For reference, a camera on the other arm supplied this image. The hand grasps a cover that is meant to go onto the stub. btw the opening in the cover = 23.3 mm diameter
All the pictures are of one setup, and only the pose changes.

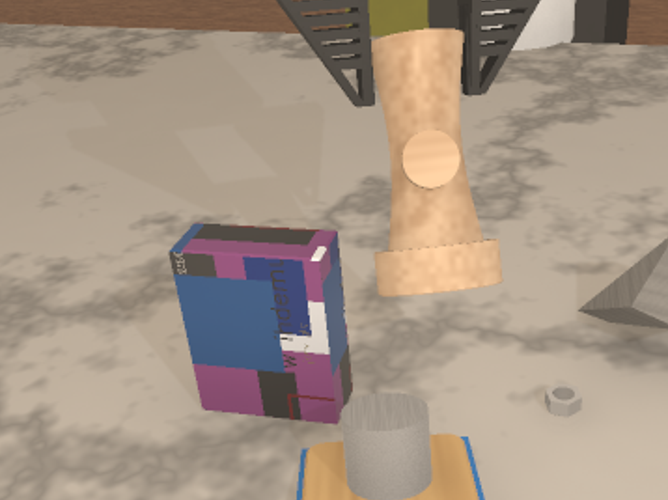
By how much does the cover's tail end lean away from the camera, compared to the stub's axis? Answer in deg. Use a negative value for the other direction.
15

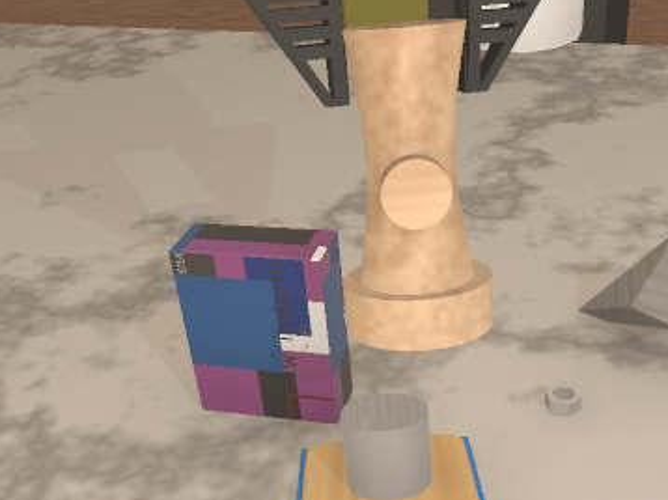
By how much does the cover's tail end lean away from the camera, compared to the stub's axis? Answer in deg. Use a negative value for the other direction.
0

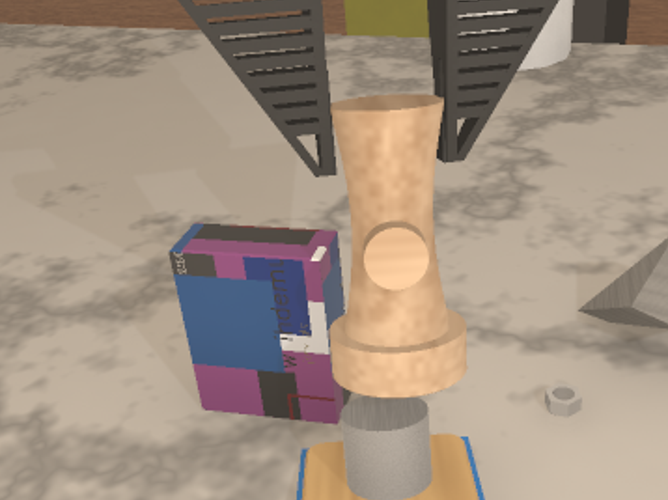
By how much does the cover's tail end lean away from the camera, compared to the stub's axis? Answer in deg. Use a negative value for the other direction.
-1

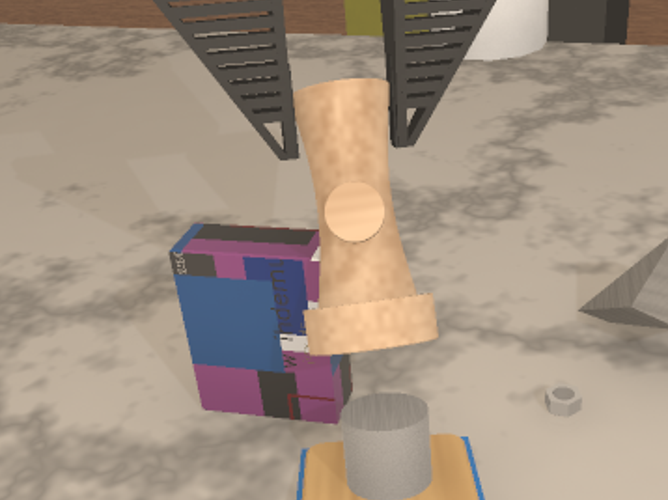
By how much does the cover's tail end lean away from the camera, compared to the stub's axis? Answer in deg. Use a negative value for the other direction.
18

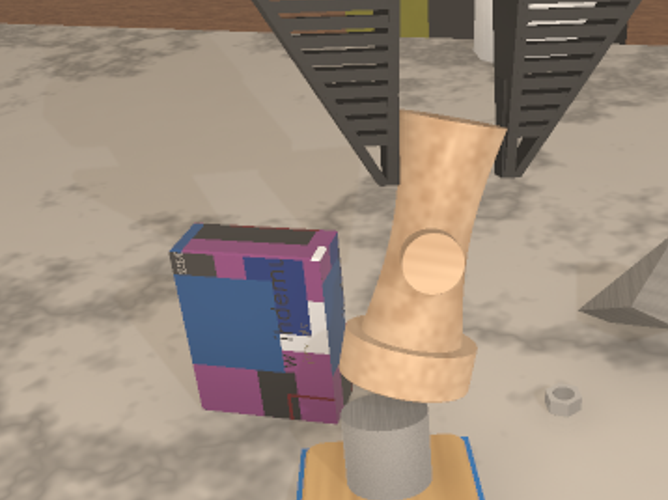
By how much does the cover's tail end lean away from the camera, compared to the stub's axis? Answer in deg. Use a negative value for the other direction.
4

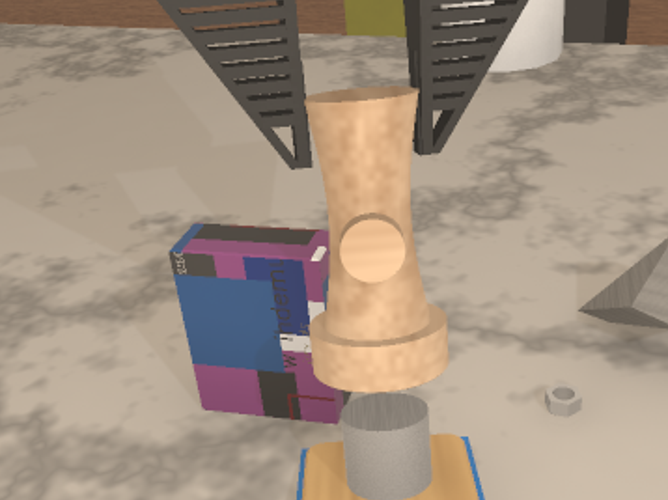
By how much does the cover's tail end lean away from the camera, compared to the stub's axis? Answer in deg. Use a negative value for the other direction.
0

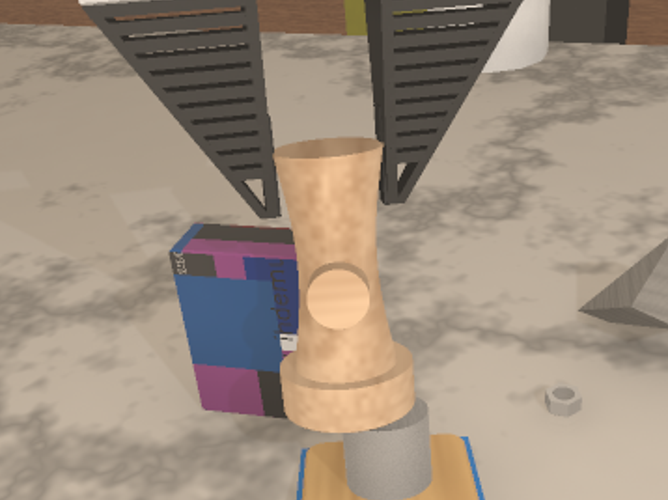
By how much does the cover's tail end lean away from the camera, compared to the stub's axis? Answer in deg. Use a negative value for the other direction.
0

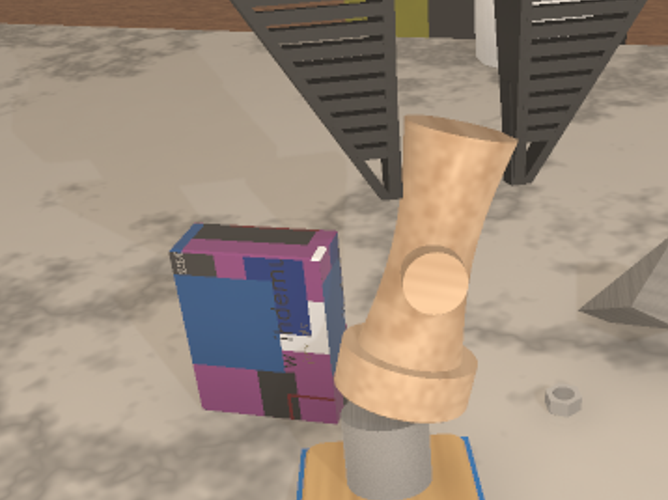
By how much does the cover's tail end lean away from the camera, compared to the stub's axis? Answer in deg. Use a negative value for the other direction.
0
